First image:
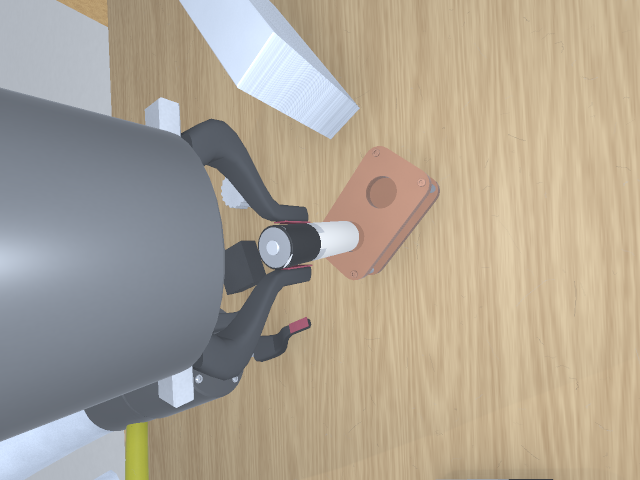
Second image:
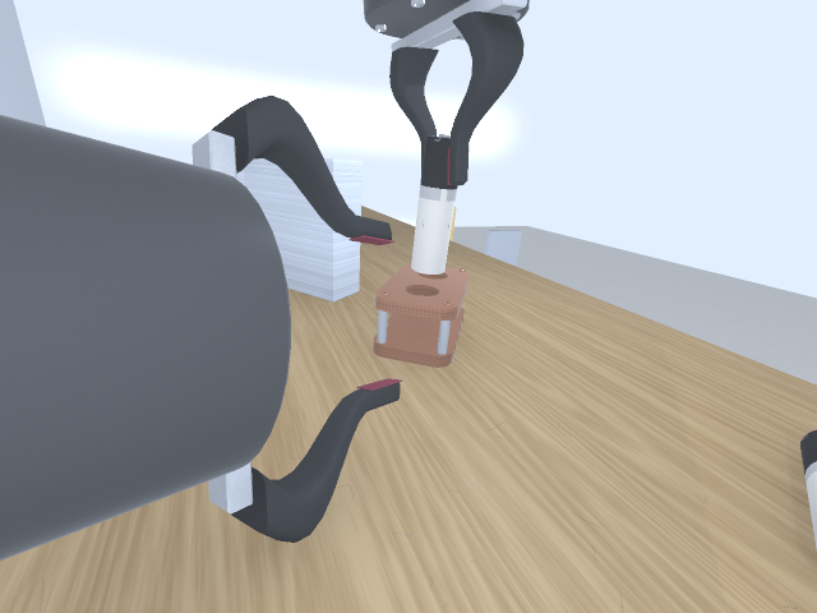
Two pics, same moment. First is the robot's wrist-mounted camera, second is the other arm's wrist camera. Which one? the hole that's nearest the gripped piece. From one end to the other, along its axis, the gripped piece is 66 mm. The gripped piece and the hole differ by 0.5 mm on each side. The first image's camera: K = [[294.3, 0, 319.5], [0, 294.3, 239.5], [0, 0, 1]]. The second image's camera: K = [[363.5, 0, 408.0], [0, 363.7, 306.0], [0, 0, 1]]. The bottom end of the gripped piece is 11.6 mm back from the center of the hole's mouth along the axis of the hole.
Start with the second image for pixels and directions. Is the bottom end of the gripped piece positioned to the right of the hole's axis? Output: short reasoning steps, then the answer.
Tip at [427, 269], hole at [422, 290]
Gap along the axis ≈ 11.6 mm
Pushed straight in, it lands at [425, 289]
Its miss has a component of 3.6 px to the right
Scale that way ≈ 1.81 px/mm
Offset = 3.6 / 1.81 = 2.0 mm
Answer: yes
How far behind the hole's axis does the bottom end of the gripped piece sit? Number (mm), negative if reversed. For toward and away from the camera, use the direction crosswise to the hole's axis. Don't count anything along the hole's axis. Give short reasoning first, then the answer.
The second image: tip at [427, 269], hole at [422, 290]
The first image: tip at [345, 236], hole at [350, 236]
Let g be the gap along the axis, d the offset away from the second image's camera, and s the offset to the right in the second image
s ≈ 2.0 mm
In the second image it looks 11.5 mm out along the axis: 0.95 g + 0.32 d = 11.5
In the first image it looks -0.3 mm across the axis (down is positive): -0.88 d + 0.48 s = -0.3
Solving: g = 11.6 mm, d = 1.4 mm
Answer: +1.4
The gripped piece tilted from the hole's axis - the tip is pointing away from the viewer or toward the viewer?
away
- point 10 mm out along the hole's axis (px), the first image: [342, 236]
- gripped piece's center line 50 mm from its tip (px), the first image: [295, 244]
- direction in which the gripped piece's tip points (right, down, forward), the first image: [0.52, -0.08, 0.85]
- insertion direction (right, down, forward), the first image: [0.52, -0.02, 0.85]
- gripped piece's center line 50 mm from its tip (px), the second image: [440, 171]
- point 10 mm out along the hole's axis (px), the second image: [423, 272]
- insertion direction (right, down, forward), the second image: [-0.07, 0.93, 0.36]
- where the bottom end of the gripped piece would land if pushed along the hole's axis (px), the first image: [353, 236]
